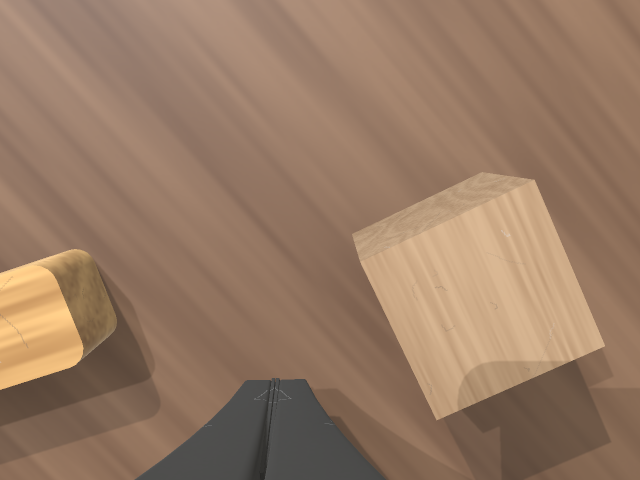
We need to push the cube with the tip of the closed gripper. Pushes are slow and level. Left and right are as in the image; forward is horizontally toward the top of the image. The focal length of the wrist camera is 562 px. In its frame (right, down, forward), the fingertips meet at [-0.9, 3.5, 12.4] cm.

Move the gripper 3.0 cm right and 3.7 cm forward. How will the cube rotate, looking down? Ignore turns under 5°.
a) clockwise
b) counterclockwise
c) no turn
a
